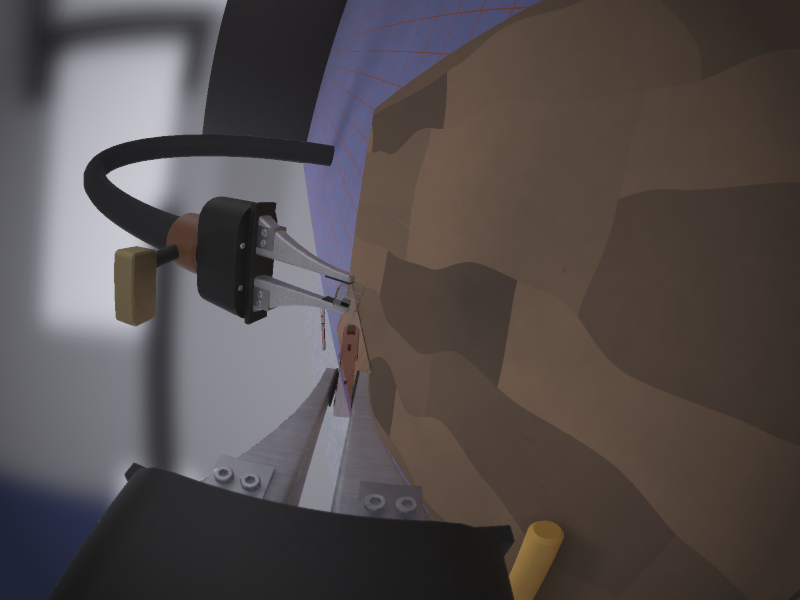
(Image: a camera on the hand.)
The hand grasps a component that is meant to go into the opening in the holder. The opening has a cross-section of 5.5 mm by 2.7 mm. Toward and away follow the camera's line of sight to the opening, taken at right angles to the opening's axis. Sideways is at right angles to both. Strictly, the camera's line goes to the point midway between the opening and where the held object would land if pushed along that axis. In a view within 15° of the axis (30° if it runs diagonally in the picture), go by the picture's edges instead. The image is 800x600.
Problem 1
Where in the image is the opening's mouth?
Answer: (344, 304)
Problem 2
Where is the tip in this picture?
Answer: (351, 325)
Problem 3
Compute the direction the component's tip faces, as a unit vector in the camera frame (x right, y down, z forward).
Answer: [-0.08, -0.35, 0.93]
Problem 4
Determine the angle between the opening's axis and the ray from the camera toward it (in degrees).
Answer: 27 degrees
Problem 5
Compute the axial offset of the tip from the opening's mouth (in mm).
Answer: 16.1 mm
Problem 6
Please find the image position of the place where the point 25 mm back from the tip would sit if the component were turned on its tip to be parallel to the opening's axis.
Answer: (343, 347)
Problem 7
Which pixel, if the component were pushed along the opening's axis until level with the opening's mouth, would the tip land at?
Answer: (356, 314)
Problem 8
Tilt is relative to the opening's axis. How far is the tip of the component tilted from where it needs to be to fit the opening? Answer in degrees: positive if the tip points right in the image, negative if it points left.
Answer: -6°
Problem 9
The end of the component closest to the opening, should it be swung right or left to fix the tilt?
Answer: It should be swung right.
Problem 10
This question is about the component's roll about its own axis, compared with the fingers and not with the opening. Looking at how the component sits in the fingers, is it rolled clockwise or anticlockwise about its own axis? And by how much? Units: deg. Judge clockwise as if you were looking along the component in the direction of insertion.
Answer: Can't tell exactly from this view: somewhere between 13 degrees clockwise and 22 degrees anticlockwise. A closer look or another angle would help.
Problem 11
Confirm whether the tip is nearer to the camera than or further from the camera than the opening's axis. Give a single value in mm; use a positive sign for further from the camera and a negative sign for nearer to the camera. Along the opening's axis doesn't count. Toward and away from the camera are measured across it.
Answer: 3.2
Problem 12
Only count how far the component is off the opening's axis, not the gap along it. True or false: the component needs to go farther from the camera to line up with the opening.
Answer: False
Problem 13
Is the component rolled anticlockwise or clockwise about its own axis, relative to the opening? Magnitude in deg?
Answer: Unclear from this view: probably between 7 degrees anticlockwise and 42 degrees anticlockwise. I'd look again from closer, or from another side.
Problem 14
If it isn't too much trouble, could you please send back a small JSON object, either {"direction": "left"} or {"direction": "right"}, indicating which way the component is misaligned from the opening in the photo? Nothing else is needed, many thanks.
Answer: {"direction": "right"}
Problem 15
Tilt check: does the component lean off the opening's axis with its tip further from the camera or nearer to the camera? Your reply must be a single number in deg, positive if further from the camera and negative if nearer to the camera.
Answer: 5
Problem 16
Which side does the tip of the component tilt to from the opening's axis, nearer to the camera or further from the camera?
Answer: further
